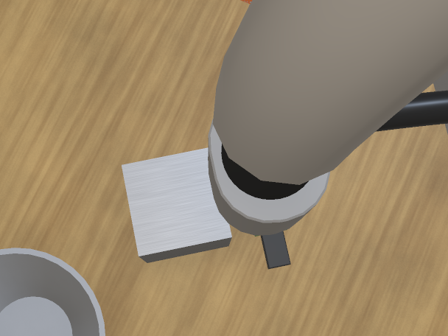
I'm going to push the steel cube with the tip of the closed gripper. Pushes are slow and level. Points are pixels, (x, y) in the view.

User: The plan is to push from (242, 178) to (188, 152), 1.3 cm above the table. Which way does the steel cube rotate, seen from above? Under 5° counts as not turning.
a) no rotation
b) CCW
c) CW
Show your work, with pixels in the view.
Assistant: In the view, it goes mostly left.
The center of mass is at (178, 207). Projected to the push's height, it's at (179, 211).
The push's line passes above the center of mass.
Pushing left, above the center of mass, turns it counterclockwise.
Answer: b
